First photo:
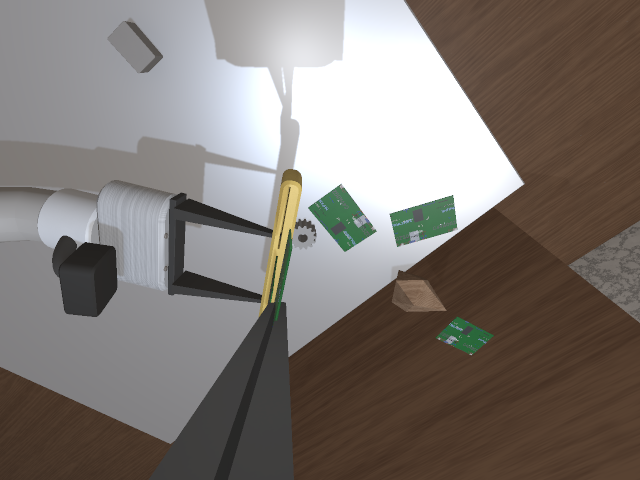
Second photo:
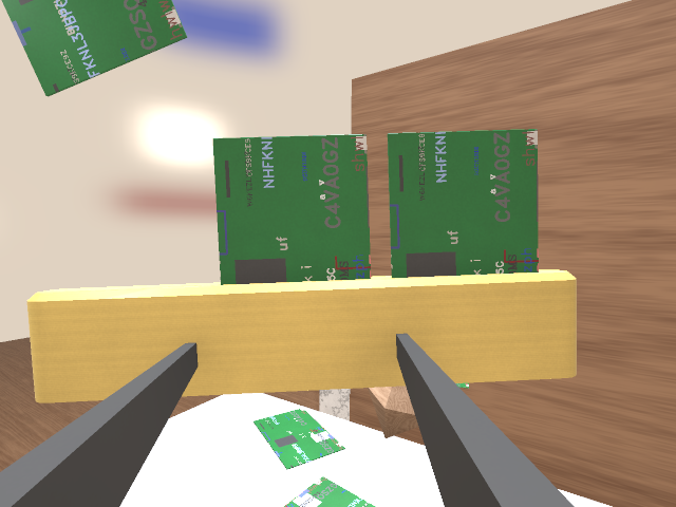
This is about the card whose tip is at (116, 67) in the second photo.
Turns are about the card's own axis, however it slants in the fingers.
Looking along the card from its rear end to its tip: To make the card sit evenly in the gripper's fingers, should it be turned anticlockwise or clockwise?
anticlockwise

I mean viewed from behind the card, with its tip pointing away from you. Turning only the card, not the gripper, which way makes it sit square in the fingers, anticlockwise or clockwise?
anticlockwise

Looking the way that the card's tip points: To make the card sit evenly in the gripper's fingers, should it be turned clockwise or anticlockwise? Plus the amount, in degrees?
anticlockwise, 13 deg
